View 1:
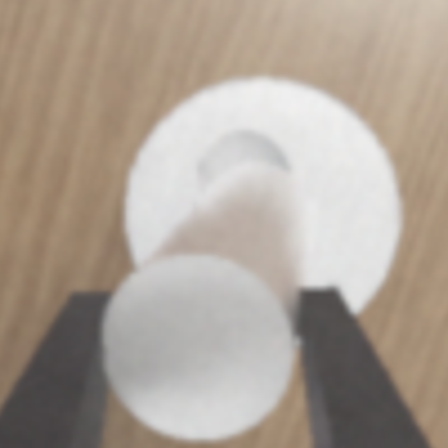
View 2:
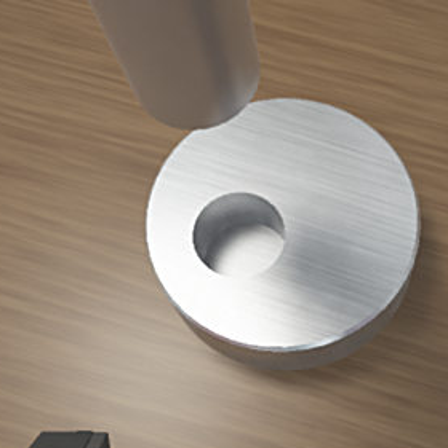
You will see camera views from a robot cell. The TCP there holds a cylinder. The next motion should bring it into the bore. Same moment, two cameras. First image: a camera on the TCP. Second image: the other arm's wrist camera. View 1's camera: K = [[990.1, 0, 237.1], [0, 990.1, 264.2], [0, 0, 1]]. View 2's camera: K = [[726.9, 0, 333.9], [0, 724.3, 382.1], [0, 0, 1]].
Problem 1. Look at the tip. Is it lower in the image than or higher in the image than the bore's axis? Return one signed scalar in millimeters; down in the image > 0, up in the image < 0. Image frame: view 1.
+0.1
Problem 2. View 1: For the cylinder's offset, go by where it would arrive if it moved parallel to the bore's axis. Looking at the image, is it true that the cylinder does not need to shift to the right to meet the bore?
Yes
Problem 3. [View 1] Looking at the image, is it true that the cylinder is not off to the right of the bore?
No
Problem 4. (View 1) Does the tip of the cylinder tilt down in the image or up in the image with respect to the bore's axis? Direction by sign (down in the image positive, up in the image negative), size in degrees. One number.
0
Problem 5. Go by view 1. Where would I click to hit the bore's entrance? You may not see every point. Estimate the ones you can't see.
(244, 177)
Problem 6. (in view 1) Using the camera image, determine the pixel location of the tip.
(257, 222)
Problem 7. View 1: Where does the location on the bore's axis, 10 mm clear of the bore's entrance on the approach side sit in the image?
(242, 181)
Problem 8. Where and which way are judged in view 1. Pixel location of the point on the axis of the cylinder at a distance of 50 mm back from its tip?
(236, 266)
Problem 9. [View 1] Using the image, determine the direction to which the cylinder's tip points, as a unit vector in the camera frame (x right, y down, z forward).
[0.11, -0.24, 0.97]
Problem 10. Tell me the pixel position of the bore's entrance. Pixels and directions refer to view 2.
(238, 234)
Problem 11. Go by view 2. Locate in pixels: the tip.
(195, 70)
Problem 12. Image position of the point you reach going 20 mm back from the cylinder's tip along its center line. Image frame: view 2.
(177, 16)
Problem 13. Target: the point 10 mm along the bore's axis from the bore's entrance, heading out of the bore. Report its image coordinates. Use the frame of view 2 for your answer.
(234, 221)
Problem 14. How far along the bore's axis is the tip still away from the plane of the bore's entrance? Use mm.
78.3 mm
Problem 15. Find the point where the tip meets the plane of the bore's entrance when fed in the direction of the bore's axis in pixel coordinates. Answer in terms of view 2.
(238, 216)
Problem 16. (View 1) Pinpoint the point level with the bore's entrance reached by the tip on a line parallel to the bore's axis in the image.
(264, 177)
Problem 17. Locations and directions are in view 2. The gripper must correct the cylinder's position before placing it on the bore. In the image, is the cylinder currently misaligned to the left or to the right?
To the right
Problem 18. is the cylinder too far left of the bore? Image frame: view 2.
no
